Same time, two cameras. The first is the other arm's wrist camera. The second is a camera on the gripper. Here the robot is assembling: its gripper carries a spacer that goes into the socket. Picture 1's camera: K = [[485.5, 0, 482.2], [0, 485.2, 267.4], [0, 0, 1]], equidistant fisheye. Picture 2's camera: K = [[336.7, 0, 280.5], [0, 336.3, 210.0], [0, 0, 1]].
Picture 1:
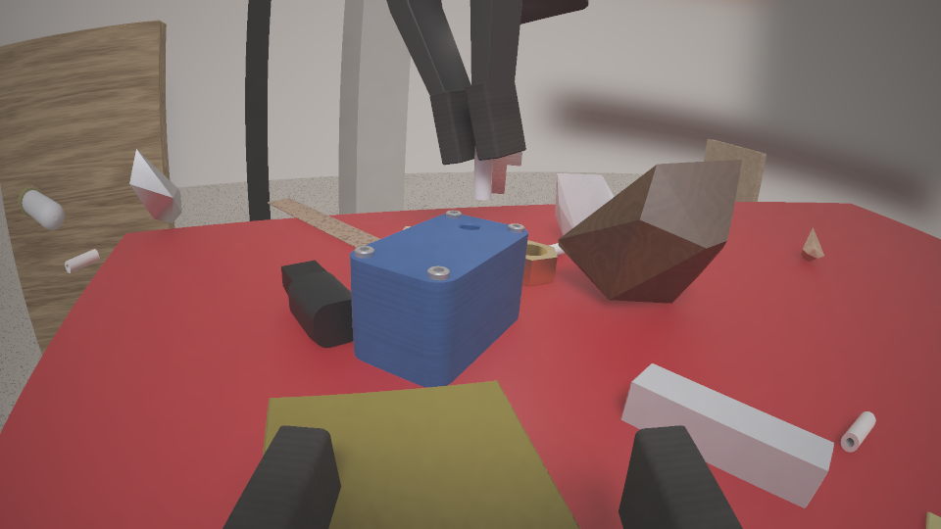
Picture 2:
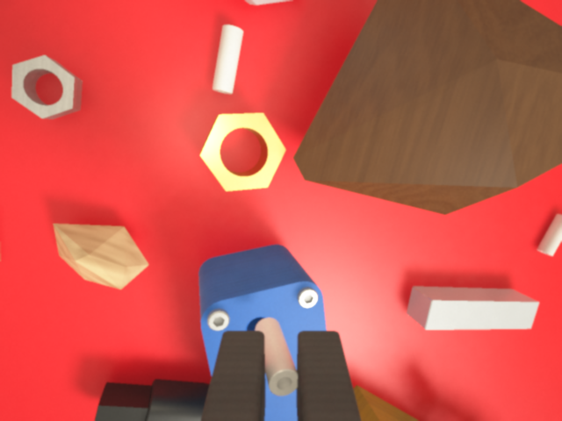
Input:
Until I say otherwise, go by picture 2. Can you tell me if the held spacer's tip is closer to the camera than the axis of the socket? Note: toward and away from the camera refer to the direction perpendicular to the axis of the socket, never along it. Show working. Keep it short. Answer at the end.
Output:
Picture 2: tip at [267, 328], socket at [259, 329]
Picture 1: tip at [482, 197], socket at [469, 226]
Let g be the gap along the axis, d the offset away from picture 2's camera, and s the offset to the right in picture 2
s ≈ 2.3 mm
In picture 2 it looks 0.6 mm out along the axis: 0.56 g + 0.83 d - 0.02 s = 0.6
In picture 1 it looks 11.6 mm out along the axis: 0.96 g - 0.28 d - 0.09 s = 11.6
Solving: g = 10.5 mm, d = -6.3 mm
So: yes
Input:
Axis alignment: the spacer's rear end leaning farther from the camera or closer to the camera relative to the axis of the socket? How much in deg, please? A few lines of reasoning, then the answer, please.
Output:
If it were straight, the spacer would be seen about 35° from end-on
It's seen about 36° from end-on
Its rear end leans 36 - 35 = 1° farther from the camera, so its tip points closer to the camera
So: farther, 1°
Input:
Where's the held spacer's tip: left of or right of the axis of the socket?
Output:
right
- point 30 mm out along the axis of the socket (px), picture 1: [475, 150]
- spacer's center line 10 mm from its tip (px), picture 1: [483, 173]
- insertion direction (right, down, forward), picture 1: [-0.08, 0.92, 0.37]
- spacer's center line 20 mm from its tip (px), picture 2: [283, 380]
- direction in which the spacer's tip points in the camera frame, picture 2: [-0.22, -0.25, 0.94]
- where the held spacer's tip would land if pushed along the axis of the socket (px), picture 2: [260, 310]
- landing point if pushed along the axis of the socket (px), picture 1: [480, 223]
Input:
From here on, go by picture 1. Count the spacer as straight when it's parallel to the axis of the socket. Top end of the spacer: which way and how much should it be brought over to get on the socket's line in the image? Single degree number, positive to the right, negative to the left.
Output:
2°
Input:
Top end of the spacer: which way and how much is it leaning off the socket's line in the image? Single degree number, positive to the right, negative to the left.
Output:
-2°
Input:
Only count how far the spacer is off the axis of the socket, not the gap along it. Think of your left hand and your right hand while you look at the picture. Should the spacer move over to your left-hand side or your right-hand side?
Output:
It should move over to the left-hand side.
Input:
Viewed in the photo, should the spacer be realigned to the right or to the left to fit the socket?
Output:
Left
